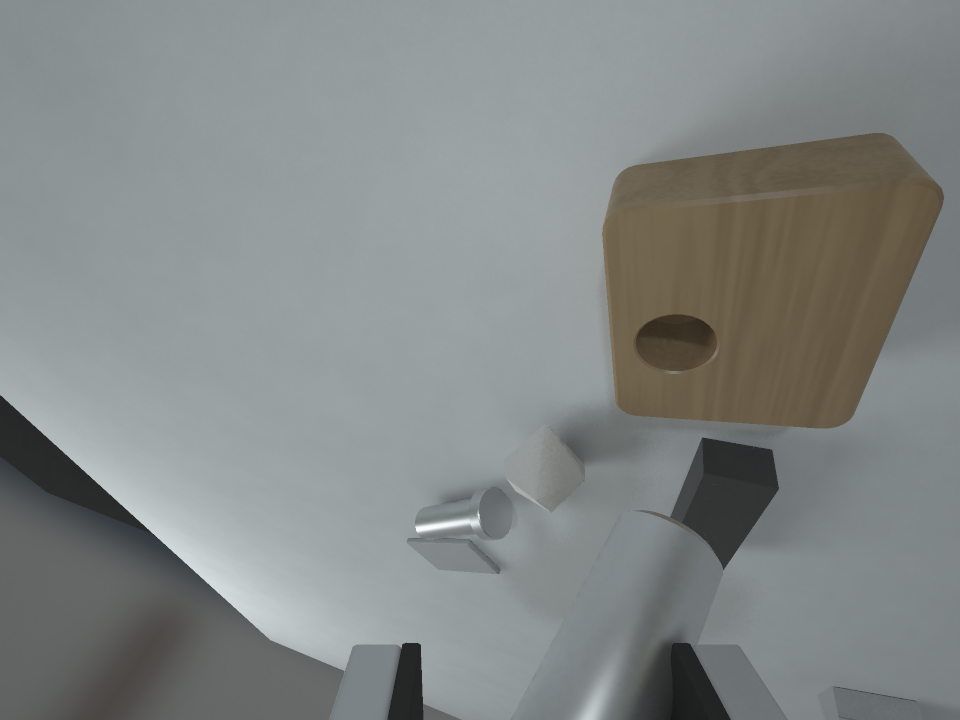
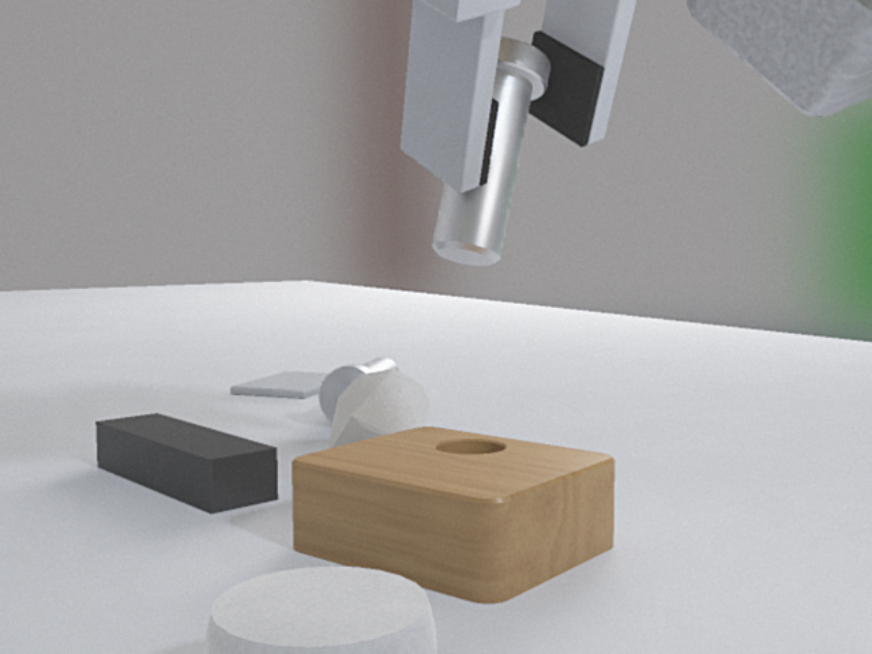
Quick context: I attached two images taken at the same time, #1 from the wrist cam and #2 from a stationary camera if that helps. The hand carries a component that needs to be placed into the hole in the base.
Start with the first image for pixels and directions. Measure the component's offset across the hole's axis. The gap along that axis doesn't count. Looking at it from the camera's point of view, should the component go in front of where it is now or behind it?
front

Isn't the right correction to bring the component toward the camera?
Yes

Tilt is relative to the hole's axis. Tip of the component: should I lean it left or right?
Left.

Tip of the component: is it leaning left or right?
Right.

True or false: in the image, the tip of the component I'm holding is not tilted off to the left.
True
